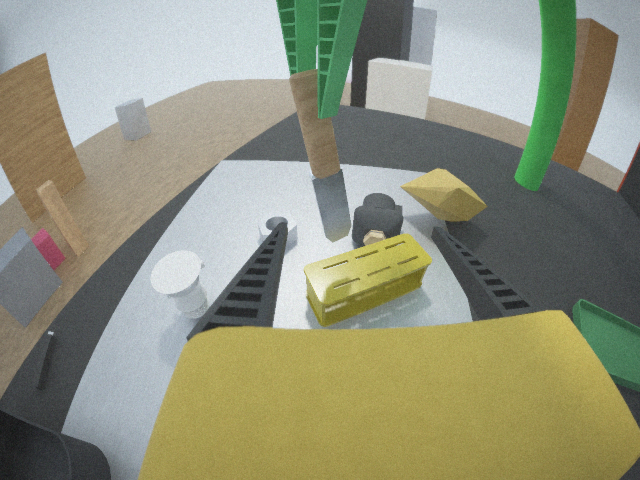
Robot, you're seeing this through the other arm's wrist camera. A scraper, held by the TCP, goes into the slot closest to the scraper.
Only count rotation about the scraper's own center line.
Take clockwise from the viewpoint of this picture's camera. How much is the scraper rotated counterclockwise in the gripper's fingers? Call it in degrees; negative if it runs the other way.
-14
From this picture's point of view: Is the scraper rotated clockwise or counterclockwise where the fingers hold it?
Clockwise
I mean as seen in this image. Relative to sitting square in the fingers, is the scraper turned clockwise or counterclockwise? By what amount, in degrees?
Clockwise, 14°
